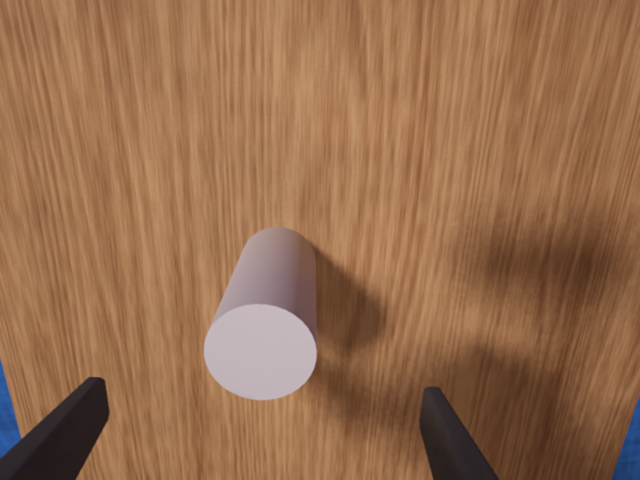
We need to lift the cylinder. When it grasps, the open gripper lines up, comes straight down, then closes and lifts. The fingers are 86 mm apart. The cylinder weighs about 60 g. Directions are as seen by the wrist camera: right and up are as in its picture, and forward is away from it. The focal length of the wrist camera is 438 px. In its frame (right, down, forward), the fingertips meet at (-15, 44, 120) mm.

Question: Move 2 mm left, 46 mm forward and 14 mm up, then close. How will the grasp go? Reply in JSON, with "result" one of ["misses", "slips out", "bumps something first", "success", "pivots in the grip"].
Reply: {"result": "success"}

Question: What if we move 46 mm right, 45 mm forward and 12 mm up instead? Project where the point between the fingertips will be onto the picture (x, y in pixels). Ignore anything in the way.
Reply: (401, 324)

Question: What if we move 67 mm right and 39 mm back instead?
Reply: (602, 479)

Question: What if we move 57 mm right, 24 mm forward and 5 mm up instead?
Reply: (446, 360)

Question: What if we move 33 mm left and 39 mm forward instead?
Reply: (187, 361)
